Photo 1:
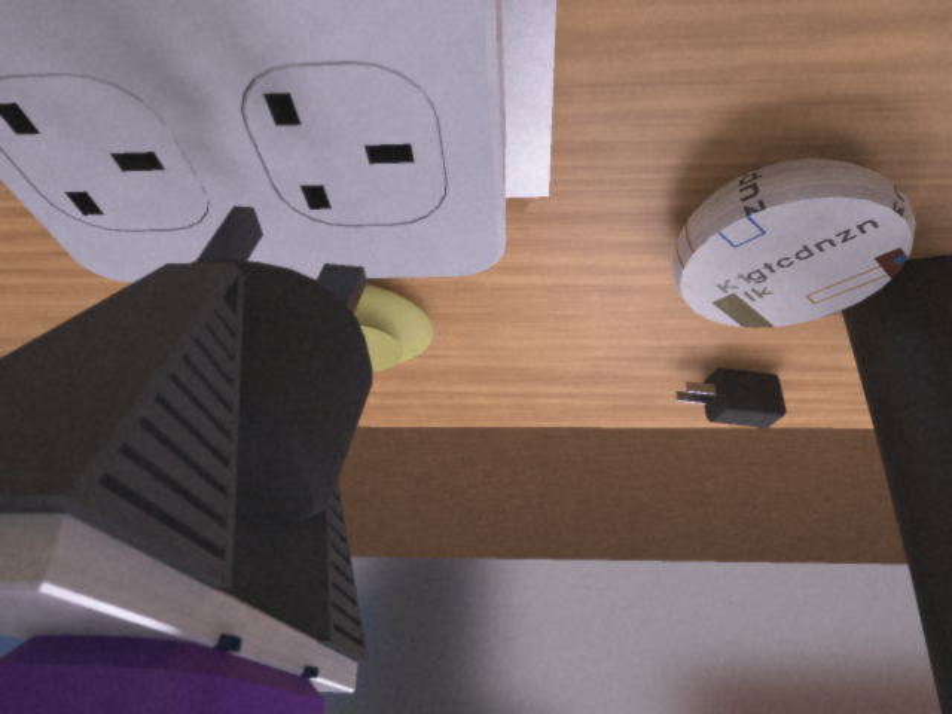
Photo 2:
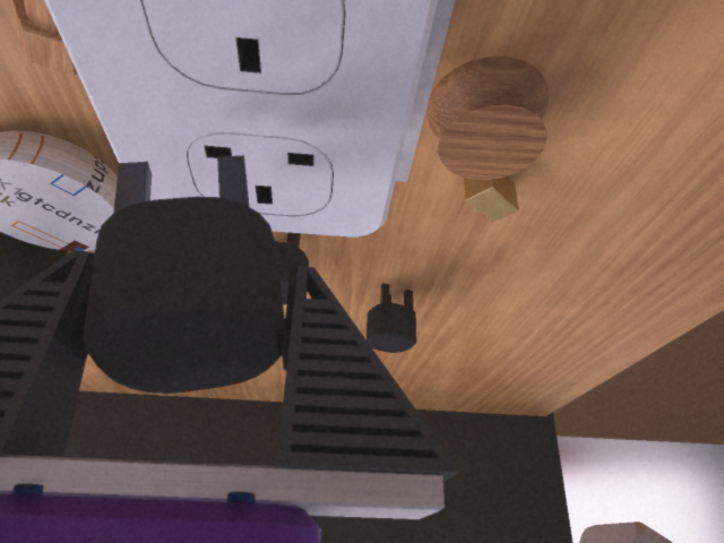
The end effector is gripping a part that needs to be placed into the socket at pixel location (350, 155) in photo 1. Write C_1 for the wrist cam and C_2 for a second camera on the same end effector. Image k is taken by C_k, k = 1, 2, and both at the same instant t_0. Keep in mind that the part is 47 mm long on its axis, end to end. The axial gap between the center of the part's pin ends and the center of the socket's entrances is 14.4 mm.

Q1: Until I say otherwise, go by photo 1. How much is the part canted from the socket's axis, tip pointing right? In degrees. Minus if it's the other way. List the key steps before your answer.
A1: Tip at (310, 267)
30 mm back along its center line: (250, 383)
If it were straight, that would be at (286, 404)
The difference has a component of 37.5 px left
At about 6.02 px/mm, that's 37.5 / 6.02 = 6.2 mm
Its rear end leans asin(6.2 / 30) = 12° that way, so its tip points right
=> 12

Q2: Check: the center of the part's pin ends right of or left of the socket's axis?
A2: Left

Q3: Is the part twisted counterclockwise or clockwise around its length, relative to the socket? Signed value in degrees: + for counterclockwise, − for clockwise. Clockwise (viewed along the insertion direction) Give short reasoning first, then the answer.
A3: Across its tip, its midline runs from (256, 262) to (366, 273)
Matched to the socket, that would run from (256, 262) to (366, 273)
So it's rolled about 0°
=> 0

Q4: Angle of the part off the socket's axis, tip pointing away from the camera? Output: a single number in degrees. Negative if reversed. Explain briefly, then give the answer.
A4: If it were straight, the part would be seen about 55° from end-on
It's seen about 47° from end-on
Its rear end leans 55 - 47 = 8° toward the camera, so its tip points away from the camera
=> 8

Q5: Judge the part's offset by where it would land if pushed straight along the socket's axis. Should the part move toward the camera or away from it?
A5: toward
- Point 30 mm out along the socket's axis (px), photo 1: (329, 285)
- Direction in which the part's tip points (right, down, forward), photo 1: [0.18, -0.74, 0.65]
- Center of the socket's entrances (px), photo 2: (262, 178)
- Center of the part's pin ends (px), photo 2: (191, 193)
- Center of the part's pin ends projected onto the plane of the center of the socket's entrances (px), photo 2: (201, 150)
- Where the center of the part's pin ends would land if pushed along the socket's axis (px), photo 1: (320, 212)
